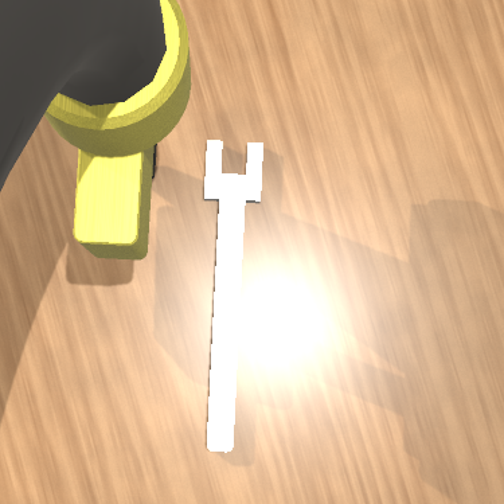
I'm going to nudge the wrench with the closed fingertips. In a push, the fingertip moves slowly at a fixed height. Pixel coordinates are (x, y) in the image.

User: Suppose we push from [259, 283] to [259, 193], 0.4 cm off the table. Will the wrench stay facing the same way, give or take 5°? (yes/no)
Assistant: yes
